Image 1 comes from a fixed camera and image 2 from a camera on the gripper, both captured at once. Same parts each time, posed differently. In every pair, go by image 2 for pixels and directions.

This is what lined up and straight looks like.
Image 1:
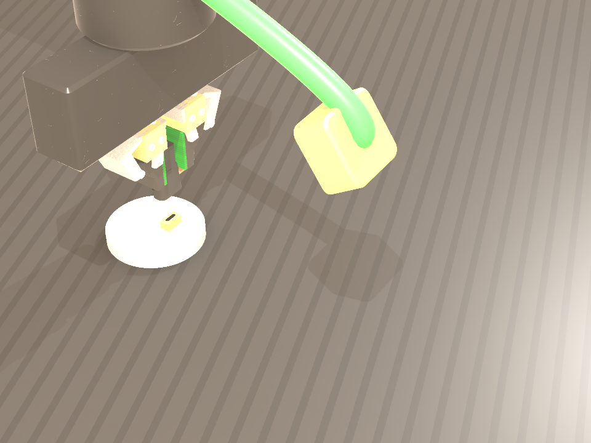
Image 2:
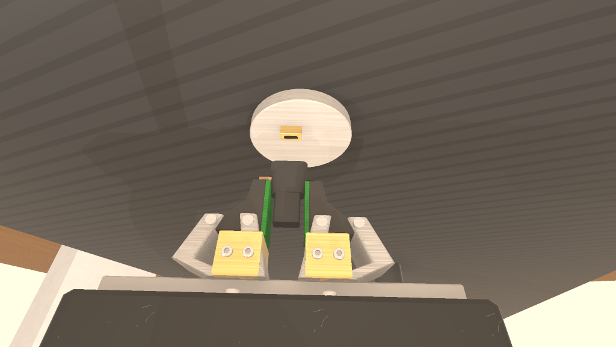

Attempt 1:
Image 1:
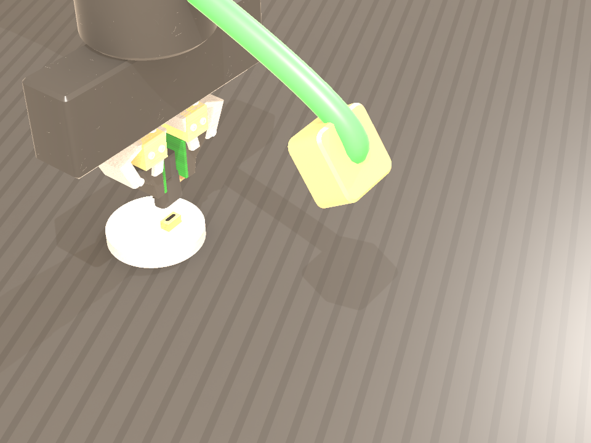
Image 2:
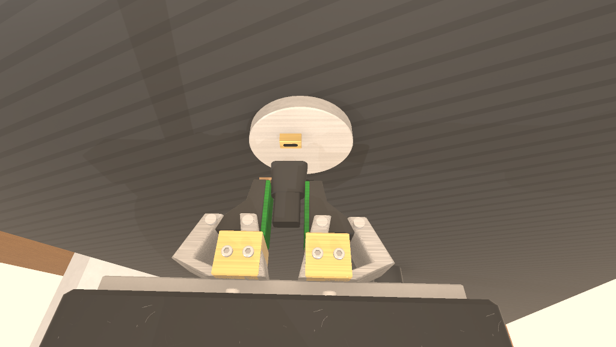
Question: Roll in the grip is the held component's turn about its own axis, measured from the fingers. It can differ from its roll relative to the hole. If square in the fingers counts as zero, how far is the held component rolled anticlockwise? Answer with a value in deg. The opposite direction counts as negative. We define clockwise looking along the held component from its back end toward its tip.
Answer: 2
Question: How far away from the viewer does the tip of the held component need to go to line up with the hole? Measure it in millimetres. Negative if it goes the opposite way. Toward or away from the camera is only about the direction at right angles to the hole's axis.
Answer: 0.0
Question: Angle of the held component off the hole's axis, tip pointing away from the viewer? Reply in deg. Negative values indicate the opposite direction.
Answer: 0
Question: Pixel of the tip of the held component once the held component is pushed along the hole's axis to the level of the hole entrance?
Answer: (290, 145)
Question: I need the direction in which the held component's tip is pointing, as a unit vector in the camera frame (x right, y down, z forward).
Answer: [0.02, -0.83, 0.55]

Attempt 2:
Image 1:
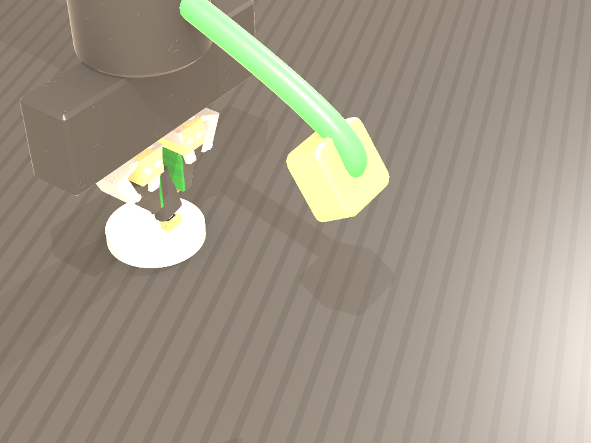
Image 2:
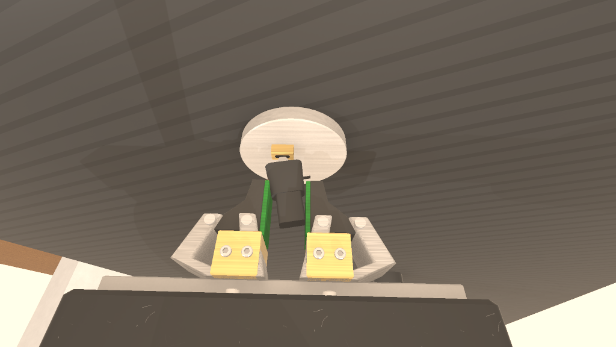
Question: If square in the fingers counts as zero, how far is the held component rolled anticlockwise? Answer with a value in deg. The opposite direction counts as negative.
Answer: 0
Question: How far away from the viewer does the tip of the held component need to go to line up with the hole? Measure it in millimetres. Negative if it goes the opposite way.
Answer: 0.0
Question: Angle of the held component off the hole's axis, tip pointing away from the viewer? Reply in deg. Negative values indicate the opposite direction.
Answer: 1
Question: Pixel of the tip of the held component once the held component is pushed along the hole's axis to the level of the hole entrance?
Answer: (282, 156)
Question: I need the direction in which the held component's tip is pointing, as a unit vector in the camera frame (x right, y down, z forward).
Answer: [-0.16, -0.82, 0.55]

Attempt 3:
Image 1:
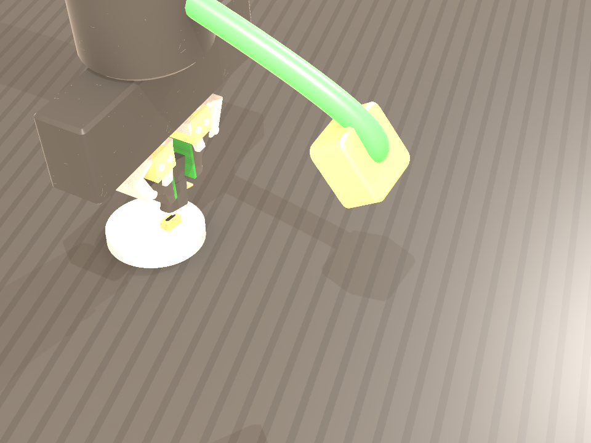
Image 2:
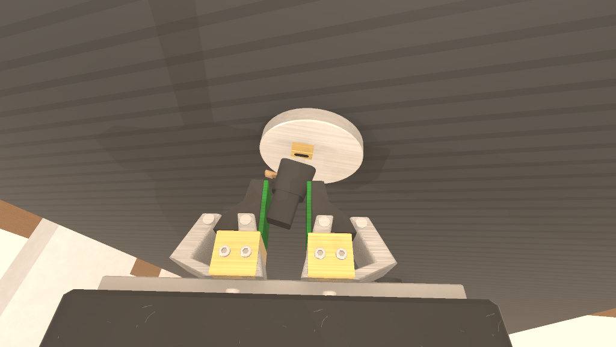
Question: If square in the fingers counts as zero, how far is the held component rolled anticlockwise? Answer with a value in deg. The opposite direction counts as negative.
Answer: -5
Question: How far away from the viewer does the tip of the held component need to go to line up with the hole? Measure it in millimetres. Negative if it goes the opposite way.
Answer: 3.0
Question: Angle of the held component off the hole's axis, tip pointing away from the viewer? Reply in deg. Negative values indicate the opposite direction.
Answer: -1
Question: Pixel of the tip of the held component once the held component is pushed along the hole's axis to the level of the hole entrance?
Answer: (302, 152)
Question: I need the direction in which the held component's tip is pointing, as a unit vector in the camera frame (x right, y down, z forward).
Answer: [0.28, -0.80, 0.52]

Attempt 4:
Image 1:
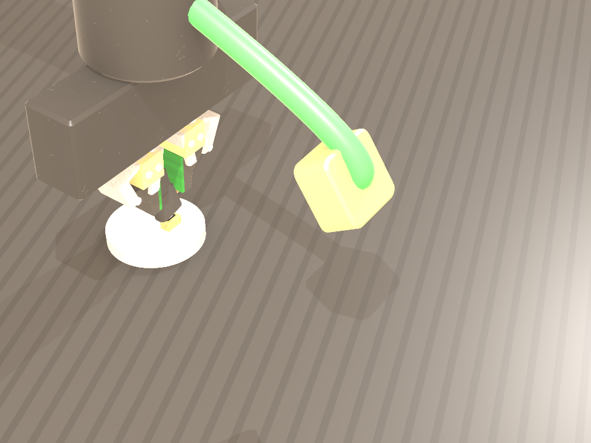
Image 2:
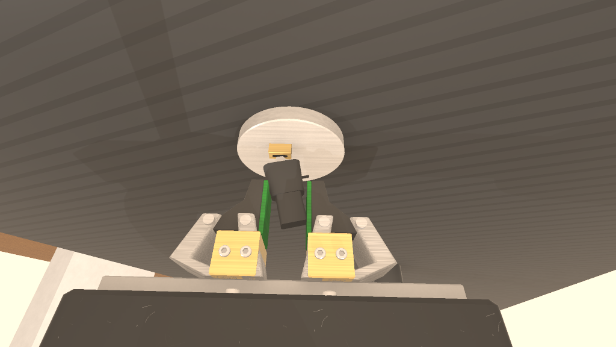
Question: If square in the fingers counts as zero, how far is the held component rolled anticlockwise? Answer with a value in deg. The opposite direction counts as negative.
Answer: -2
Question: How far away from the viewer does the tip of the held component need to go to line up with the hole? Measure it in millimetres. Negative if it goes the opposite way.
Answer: 0.0
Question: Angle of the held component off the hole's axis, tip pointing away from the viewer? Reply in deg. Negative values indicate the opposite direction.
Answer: 2
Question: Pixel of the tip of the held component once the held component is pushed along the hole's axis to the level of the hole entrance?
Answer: (279, 156)
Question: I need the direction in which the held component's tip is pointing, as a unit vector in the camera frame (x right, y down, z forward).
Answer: [-0.21, -0.83, 0.51]
